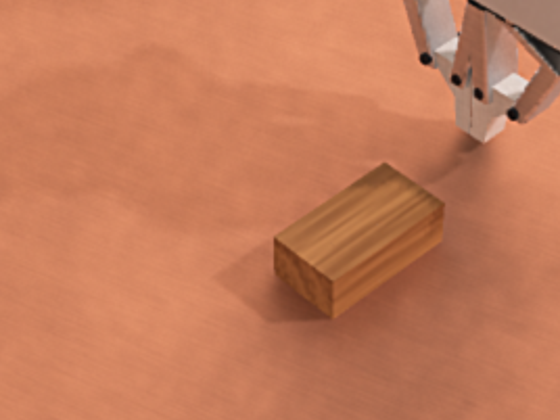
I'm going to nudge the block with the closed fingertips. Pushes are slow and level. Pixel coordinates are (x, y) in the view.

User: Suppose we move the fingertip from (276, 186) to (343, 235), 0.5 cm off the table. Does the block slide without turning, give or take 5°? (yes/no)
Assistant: yes
